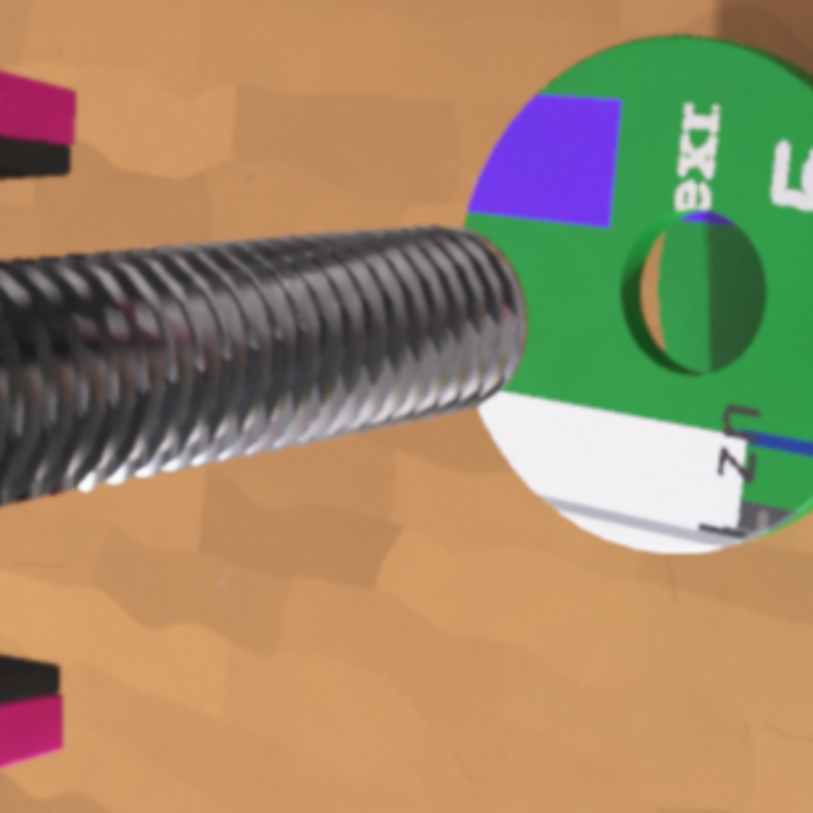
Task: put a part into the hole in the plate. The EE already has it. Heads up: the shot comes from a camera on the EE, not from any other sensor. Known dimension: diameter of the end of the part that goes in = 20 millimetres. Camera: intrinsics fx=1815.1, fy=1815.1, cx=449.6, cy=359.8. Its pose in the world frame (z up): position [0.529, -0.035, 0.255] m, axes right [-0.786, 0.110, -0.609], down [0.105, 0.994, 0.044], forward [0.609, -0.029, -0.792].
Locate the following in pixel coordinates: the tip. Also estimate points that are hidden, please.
(456, 317)

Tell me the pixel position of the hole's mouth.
(691, 292)

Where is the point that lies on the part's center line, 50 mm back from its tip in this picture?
(94, 368)

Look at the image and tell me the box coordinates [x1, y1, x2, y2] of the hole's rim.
[620, 208, 766, 375]

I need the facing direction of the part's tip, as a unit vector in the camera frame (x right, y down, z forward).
[0.61, -0.11, 0.79]

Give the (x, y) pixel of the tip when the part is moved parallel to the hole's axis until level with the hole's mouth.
(671, 308)

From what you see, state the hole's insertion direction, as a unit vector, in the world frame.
[0.00, 0.00, -1.00]

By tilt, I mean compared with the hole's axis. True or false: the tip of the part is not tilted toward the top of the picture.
False

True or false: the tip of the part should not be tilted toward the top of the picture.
True

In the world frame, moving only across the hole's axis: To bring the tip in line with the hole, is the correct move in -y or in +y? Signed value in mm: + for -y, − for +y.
+1.6

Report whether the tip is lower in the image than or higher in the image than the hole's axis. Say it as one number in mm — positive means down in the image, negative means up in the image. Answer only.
+1.9

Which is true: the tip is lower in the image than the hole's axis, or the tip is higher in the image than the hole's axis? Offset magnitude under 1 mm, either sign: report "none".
lower

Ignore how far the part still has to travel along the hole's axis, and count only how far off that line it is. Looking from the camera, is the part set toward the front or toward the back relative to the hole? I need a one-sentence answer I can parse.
It is set toward the back.

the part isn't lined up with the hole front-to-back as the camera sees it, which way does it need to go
forward, toward the camera

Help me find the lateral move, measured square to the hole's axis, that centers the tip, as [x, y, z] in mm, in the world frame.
[-3.1, -1.6, 0.0]
